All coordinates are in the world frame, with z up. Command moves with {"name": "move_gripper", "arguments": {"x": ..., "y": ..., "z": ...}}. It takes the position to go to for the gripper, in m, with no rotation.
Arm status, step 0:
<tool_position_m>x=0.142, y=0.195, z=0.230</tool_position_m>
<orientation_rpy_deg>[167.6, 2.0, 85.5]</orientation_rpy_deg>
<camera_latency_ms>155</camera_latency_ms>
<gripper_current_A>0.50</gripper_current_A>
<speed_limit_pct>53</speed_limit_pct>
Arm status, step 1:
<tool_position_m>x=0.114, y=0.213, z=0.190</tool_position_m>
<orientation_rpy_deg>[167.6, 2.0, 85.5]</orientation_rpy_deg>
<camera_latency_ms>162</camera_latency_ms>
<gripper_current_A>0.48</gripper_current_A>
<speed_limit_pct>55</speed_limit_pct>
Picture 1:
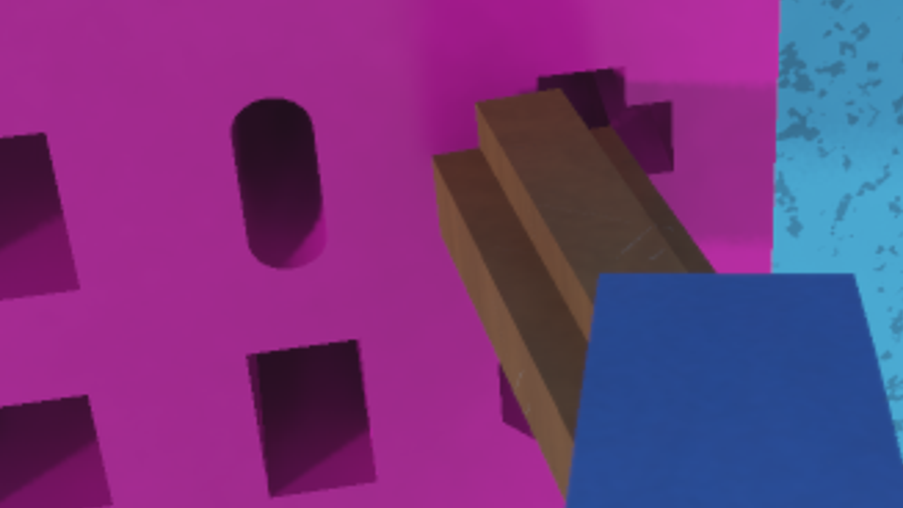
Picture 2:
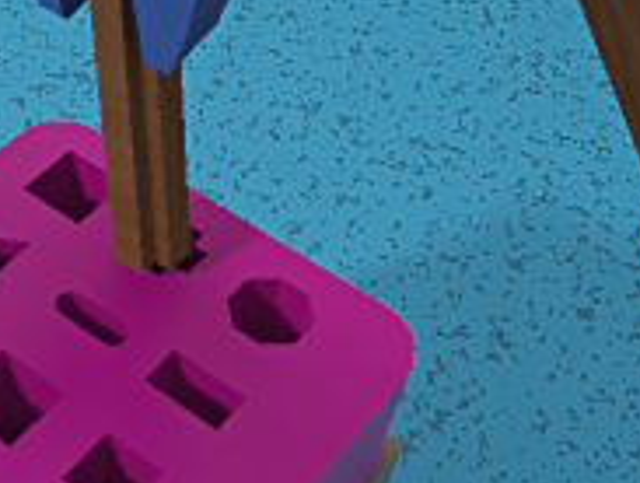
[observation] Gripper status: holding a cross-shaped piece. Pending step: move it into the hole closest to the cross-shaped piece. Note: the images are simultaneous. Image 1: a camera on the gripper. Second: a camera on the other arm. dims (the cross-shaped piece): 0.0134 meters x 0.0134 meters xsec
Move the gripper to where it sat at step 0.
{"name": "move_gripper", "arguments": {"x": 0.142, "y": 0.195, "z": 0.230}}
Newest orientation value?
[167.6, 2.0, 85.5]
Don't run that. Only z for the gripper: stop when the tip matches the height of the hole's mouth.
{"name": "move_gripper", "arguments": {"x": 0.114, "y": 0.213, "z": 0.186}}
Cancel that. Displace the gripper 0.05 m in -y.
{"name": "move_gripper", "arguments": {"x": 0.114, "y": 0.163, "z": 0.190}}
